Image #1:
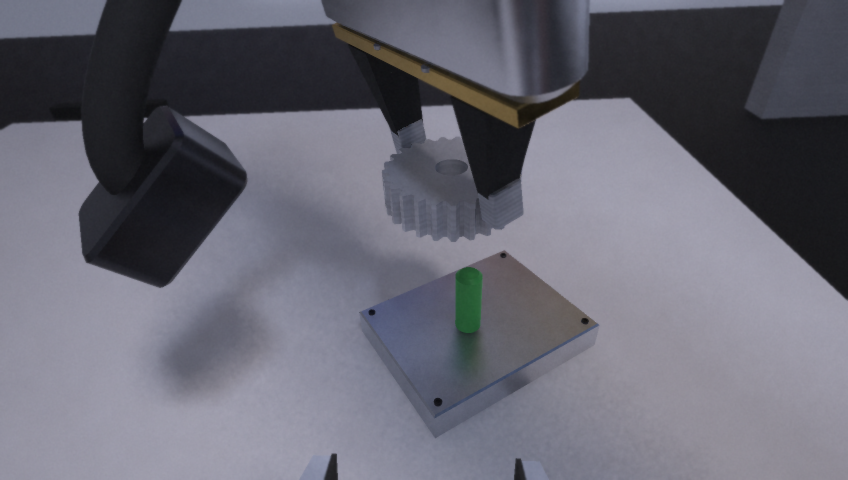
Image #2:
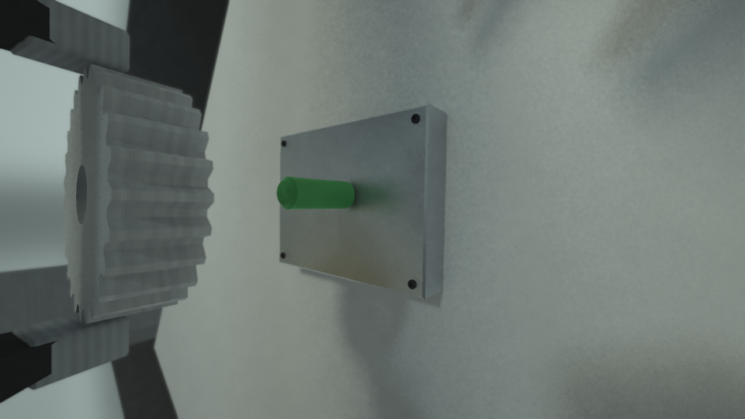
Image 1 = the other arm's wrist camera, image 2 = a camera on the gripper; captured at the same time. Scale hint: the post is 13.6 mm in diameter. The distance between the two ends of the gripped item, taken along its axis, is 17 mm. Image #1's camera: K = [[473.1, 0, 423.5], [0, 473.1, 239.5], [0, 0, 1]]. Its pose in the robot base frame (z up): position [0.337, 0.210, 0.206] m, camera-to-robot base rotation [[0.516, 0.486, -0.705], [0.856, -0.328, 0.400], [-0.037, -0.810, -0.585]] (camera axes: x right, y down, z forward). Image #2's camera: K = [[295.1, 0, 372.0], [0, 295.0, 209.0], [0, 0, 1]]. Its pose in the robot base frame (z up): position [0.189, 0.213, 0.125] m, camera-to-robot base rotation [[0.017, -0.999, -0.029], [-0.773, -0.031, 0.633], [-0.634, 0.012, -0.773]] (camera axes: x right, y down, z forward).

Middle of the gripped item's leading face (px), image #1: (451, 201)
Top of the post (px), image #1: (469, 273)
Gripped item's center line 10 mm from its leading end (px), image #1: (451, 181)
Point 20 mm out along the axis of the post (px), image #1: (469, 240)
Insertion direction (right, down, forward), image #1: [0.04, 0.81, 0.59]
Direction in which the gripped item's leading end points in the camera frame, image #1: [0.04, 0.79, 0.61]
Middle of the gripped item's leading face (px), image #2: (166, 197)
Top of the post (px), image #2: (283, 192)
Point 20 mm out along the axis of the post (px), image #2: (234, 191)
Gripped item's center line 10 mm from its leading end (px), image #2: (119, 195)
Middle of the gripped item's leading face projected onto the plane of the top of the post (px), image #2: (295, 199)
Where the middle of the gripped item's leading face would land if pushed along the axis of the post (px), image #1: (452, 276)

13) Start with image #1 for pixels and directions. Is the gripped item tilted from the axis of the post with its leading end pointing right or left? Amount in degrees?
0 deg

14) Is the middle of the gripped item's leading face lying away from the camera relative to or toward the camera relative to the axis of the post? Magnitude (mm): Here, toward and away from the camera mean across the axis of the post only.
2.6 mm toward

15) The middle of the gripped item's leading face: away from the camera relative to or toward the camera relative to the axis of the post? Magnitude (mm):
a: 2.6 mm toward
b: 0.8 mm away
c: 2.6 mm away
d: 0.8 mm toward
a

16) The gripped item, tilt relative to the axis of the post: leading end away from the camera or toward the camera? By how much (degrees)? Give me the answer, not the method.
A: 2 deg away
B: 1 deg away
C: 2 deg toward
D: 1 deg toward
A

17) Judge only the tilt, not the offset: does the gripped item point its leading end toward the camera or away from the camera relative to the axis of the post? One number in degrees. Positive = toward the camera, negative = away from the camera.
-2

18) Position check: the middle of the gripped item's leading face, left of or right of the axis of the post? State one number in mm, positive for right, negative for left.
-8.4

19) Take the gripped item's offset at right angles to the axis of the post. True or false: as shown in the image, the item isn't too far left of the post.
False
